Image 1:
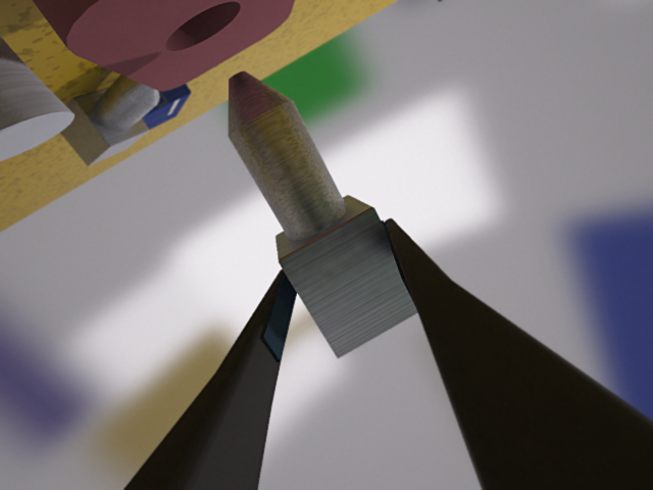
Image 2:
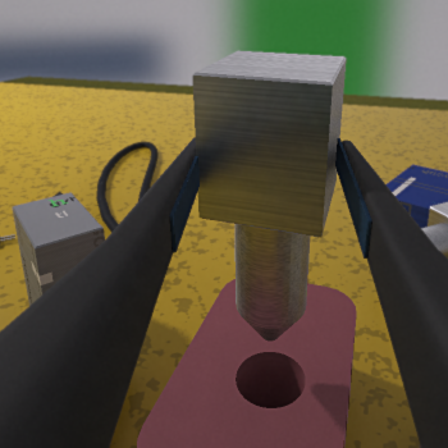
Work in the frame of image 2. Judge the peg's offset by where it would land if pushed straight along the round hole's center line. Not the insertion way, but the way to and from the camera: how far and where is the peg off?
4 mm too far from the camera
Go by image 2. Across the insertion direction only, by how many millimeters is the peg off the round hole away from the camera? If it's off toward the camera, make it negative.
+4 mm
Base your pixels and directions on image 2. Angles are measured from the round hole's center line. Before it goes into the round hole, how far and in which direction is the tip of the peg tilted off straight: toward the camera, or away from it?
4° away from the camera
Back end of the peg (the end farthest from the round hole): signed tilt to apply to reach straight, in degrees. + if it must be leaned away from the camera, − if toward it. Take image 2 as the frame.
4°
